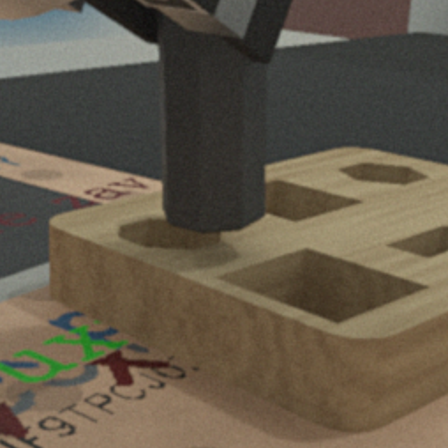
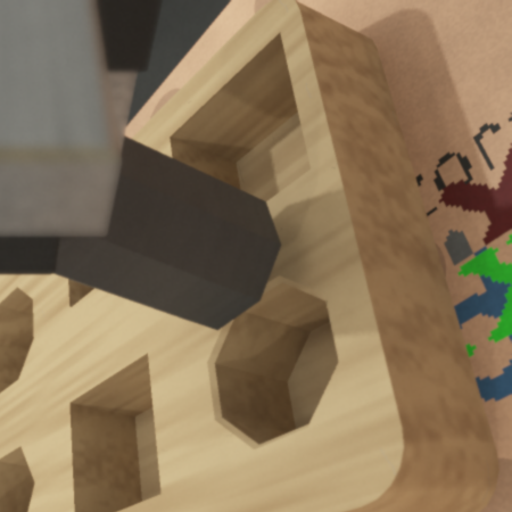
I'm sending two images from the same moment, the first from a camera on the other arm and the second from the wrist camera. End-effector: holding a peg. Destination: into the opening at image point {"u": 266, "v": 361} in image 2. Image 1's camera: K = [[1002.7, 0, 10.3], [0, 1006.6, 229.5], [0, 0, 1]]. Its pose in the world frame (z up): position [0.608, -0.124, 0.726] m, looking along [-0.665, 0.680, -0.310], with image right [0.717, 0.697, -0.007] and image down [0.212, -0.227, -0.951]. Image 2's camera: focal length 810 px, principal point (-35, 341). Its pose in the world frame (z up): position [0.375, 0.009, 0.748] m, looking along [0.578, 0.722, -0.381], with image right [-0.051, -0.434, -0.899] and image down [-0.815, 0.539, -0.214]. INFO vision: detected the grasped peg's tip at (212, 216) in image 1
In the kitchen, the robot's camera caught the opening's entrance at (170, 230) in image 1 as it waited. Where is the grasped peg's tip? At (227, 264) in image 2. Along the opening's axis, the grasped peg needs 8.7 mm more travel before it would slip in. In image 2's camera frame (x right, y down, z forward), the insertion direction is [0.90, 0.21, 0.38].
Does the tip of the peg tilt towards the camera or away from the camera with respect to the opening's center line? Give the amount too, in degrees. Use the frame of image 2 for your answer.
4° away
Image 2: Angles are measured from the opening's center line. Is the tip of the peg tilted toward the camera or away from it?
away
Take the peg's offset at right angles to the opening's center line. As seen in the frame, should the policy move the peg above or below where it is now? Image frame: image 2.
Below
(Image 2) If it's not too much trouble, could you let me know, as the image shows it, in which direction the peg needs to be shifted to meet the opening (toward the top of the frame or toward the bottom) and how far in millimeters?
Toward the bottom of the frame, 15 mm
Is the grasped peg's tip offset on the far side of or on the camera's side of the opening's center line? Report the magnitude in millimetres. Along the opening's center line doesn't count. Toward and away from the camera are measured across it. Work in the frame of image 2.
9 mm to the far side
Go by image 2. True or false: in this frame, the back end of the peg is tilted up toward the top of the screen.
True
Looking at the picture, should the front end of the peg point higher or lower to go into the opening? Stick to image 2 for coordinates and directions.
higher
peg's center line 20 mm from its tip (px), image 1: (212, 142)
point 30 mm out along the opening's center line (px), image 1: (175, 123)
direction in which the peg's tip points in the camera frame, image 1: [0.08, 0.93, 0.36]
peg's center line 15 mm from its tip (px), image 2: (167, 240)
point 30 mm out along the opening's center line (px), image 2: (133, 325)
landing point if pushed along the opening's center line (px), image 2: (262, 275)
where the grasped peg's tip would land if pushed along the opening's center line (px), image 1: (211, 248)
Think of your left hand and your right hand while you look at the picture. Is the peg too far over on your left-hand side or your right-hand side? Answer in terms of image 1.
It's too far over on the right-hand side.
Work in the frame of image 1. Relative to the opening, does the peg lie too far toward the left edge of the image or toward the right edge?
It lies too far toward the right edge.
